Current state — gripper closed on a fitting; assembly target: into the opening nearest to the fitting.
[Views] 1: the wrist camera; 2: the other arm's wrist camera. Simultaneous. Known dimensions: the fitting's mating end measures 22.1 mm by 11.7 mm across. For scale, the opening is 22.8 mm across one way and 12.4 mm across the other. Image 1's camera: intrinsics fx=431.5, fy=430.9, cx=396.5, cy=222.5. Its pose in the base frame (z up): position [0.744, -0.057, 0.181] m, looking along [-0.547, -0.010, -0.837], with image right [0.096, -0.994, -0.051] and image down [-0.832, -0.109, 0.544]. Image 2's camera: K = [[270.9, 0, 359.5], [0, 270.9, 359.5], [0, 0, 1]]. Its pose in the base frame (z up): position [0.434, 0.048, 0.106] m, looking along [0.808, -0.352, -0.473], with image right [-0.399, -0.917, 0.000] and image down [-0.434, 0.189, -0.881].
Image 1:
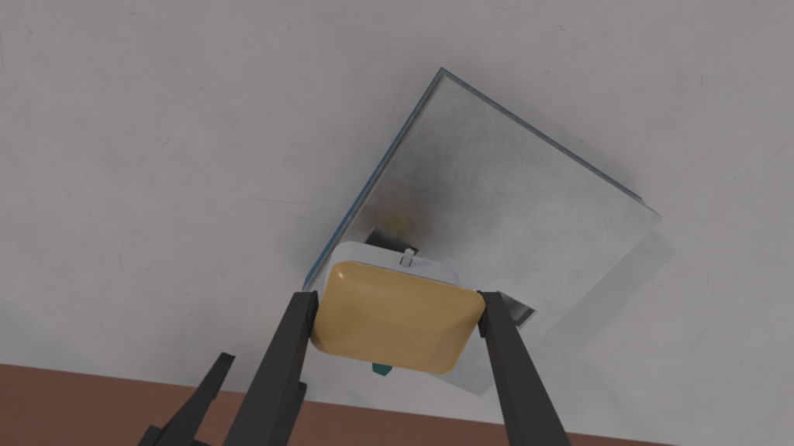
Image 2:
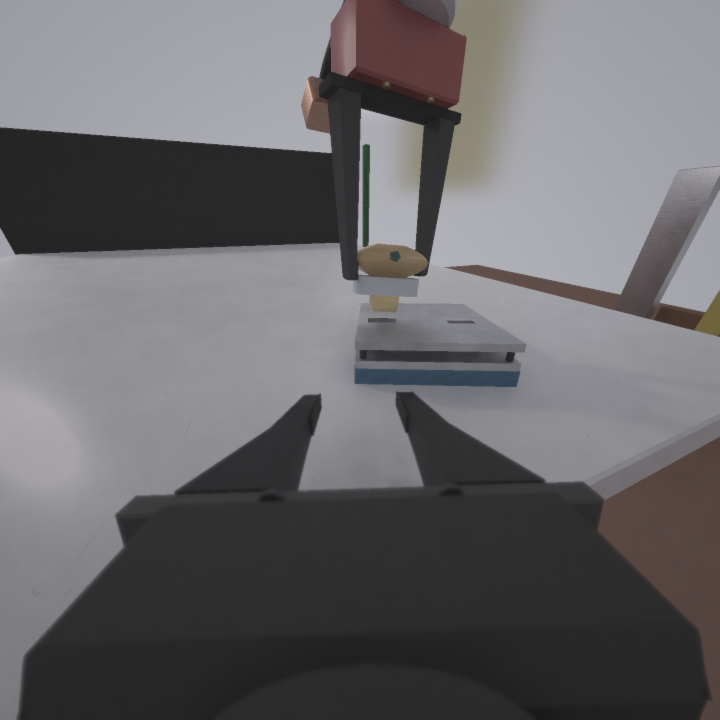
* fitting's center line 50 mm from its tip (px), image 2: x=389, y=246
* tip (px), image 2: x=382, y=310
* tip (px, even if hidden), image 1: x=389, y=260
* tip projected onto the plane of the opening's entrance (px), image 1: x=390, y=250
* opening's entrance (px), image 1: x=390, y=250

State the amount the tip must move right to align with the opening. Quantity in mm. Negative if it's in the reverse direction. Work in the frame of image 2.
0
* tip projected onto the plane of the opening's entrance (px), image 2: x=382, y=320
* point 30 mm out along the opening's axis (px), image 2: x=383, y=284

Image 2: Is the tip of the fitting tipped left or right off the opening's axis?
left

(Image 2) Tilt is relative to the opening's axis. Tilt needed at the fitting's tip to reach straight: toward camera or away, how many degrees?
Away, 4°
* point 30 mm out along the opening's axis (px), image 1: x=389, y=291
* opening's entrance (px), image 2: x=382, y=320

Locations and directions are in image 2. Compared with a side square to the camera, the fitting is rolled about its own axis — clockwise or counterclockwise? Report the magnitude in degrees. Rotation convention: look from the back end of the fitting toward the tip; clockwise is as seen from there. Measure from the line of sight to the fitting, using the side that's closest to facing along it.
counterclockwise, 16 degrees

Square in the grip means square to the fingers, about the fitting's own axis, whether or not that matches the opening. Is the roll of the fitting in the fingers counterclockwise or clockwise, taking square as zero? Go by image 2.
clockwise

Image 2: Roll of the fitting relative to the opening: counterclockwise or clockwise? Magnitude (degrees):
counterclockwise, 13 degrees
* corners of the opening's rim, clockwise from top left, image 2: x=369, y=318, x=395, y=318, x=396, y=322, x=369, y=322
